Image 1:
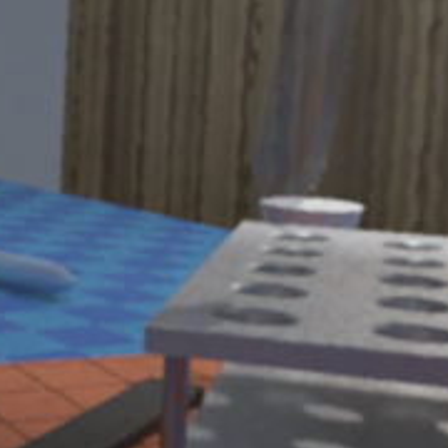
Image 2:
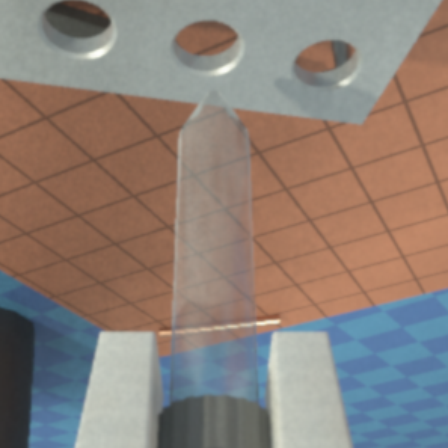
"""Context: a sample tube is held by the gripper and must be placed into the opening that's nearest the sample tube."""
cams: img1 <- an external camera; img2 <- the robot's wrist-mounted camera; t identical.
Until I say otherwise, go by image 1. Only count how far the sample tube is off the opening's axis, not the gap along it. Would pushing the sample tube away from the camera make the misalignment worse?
No
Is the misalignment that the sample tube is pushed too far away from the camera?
No
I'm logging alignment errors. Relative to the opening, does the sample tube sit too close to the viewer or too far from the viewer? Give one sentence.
It sits too close to the viewer.
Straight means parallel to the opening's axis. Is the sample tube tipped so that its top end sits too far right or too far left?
right
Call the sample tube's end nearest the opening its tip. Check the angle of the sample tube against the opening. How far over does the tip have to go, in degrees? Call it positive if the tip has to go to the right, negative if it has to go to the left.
+7°
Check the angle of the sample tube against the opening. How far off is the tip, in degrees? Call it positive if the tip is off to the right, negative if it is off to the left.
-7°
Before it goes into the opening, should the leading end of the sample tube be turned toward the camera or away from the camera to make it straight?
away
